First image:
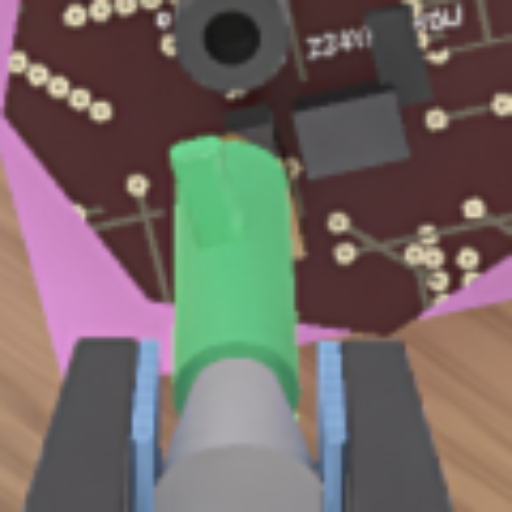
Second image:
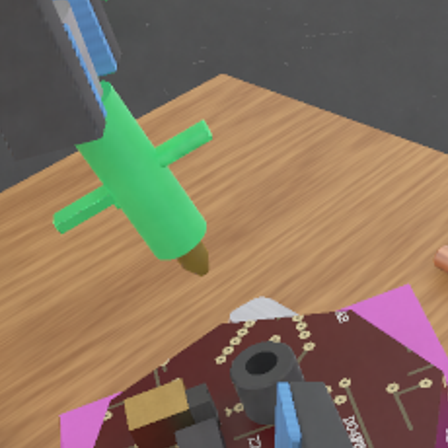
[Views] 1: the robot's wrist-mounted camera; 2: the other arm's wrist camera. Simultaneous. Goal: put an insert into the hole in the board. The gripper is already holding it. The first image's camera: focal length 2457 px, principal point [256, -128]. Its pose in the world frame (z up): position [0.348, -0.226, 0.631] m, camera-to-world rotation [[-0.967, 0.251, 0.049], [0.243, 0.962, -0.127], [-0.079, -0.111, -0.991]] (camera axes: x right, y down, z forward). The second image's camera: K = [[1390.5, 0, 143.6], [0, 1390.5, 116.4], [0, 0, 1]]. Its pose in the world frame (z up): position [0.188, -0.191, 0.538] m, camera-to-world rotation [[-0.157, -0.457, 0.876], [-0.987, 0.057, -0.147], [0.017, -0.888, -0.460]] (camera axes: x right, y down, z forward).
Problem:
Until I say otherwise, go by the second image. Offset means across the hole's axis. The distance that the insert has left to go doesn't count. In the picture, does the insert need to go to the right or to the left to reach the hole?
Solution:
It needs to go to the right.
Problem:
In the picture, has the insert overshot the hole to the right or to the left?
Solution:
It has overshot to the left.
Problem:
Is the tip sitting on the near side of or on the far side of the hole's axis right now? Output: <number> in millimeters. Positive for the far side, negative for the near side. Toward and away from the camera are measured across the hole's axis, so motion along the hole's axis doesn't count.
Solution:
0.8
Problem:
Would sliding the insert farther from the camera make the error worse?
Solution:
Yes
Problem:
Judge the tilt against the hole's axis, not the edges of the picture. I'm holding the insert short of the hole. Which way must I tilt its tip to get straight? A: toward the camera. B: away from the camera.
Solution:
B
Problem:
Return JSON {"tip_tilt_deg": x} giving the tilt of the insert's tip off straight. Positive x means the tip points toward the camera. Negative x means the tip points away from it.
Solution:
{"tip_tilt_deg": 2}
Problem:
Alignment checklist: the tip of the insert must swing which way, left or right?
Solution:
left
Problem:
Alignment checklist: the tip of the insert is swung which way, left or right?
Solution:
right
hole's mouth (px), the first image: [231, 38]
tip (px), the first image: [231, 143]
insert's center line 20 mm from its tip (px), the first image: [233, 274]
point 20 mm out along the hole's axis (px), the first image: [230, 109]
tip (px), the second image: [203, 271]
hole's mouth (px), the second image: [261, 363]
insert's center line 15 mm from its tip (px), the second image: [155, 203]
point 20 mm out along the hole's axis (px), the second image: [222, 270]
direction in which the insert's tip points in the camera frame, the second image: [0.51, 0.74, 0.43]
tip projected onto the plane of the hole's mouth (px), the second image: [244, 367]
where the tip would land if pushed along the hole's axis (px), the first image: [232, 67]
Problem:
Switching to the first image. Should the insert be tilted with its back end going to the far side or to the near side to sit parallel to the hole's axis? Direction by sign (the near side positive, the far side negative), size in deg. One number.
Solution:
11
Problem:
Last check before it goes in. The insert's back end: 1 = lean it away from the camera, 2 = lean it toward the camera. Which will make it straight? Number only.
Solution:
2
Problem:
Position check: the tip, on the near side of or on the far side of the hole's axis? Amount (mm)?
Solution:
2.9 mm to the far side
